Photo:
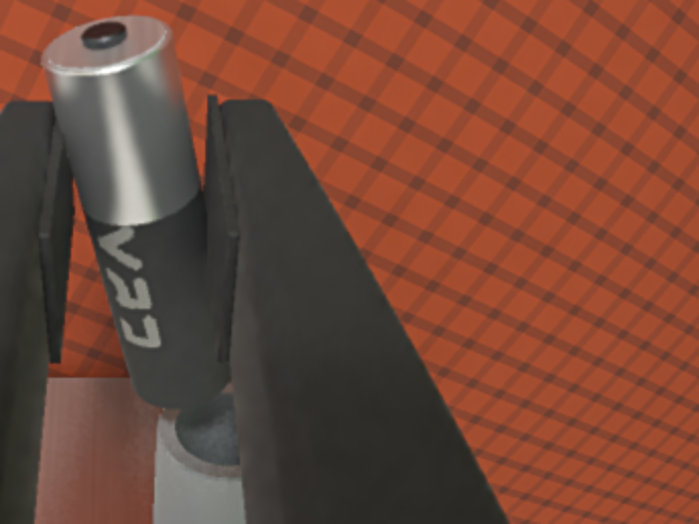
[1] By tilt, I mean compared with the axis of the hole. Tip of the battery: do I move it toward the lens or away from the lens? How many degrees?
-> Toward the lens, 3°
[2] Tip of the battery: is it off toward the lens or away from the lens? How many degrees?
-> Away from the lens, 3°
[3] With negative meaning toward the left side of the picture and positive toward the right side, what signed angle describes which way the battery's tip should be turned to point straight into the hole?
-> -11°
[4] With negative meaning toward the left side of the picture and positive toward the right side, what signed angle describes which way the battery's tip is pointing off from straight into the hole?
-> +11°
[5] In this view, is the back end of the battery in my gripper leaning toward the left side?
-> Yes
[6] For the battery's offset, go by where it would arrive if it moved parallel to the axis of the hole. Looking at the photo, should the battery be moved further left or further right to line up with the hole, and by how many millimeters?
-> Further right, 6.8 mm
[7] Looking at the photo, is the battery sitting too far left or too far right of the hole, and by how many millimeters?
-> Too far left, 6.8 mm
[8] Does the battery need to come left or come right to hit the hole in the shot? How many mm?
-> Right, 6.8 mm
